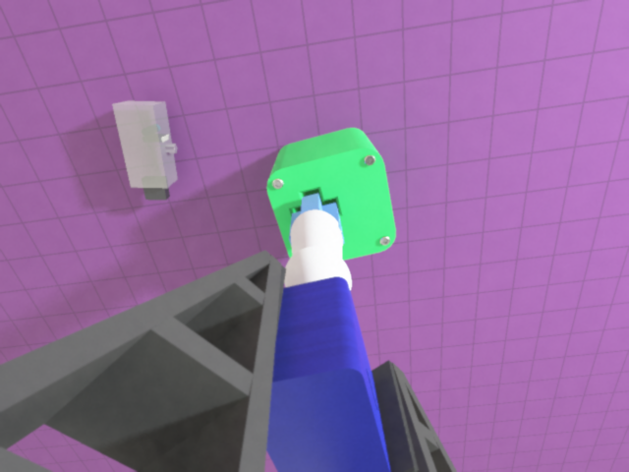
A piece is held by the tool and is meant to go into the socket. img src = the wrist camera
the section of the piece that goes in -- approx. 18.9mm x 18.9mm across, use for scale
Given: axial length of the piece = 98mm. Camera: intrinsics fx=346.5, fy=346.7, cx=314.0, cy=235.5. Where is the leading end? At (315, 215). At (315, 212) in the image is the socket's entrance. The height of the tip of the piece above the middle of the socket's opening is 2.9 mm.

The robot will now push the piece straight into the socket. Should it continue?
Yes. It's lined up and straight, so slide it straight in.
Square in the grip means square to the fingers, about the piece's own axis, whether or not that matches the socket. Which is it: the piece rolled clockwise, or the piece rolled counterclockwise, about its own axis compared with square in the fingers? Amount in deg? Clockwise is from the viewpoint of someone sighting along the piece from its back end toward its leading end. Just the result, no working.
28° clockwise
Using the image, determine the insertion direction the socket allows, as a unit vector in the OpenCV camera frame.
[0.00, -0.45, 0.89]
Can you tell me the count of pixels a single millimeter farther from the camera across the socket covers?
2.1
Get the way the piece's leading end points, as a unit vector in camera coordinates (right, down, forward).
[-0.01, -0.45, 0.89]
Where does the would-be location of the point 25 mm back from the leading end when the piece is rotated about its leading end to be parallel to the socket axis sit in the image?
(316, 242)
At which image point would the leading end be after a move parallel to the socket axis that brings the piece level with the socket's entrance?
(315, 212)
